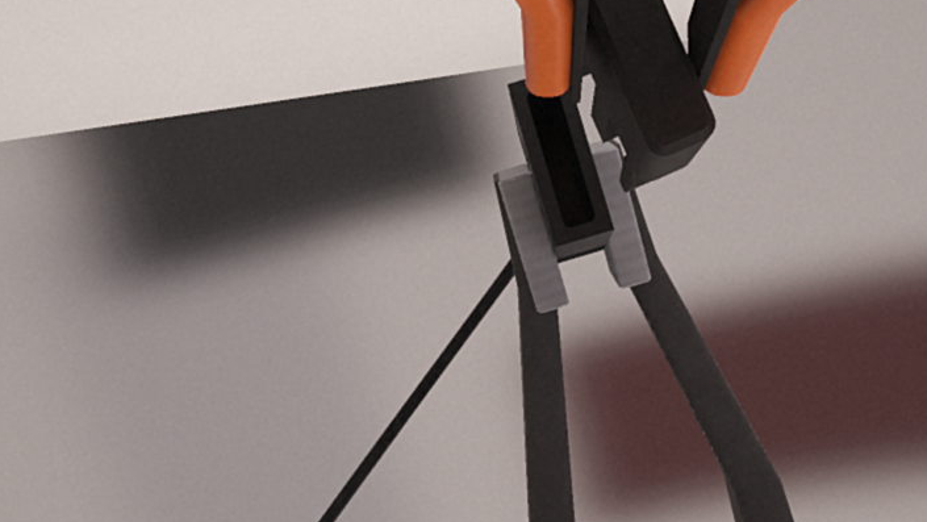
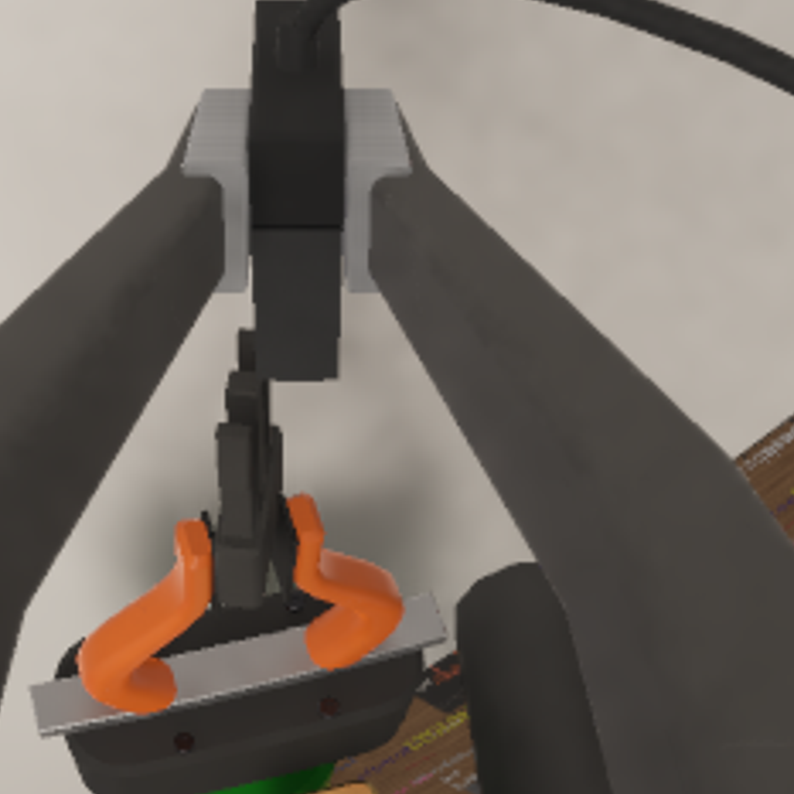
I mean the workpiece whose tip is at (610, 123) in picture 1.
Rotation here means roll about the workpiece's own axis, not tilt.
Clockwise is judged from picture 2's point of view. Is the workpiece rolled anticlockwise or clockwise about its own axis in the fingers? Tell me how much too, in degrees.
Clockwise, 24°
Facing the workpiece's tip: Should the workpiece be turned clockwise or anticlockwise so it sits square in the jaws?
Anticlockwise
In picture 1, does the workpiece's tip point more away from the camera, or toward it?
Away
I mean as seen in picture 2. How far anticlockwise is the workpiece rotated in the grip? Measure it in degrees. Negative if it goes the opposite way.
-24
